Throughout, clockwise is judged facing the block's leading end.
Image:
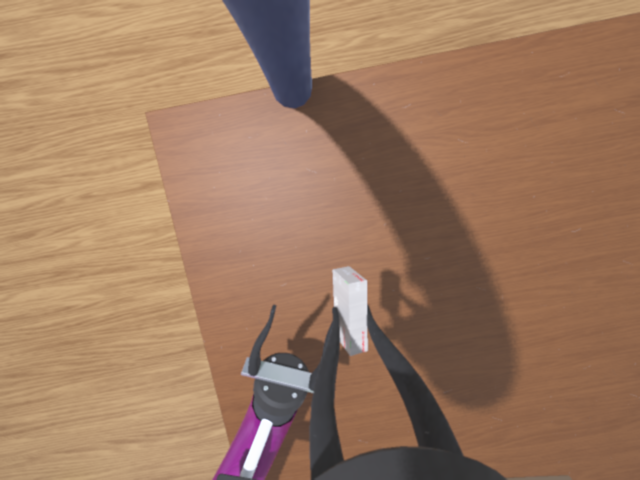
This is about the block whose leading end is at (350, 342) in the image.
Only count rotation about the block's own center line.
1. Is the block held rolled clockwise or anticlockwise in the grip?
Clockwise
